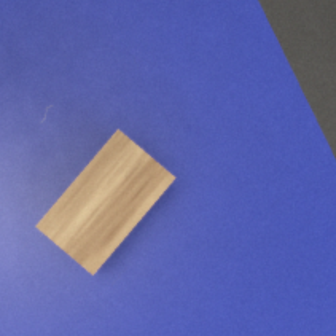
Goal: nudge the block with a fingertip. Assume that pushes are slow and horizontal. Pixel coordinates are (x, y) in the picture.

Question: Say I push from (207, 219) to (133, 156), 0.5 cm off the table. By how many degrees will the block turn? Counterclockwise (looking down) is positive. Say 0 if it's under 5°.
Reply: 46
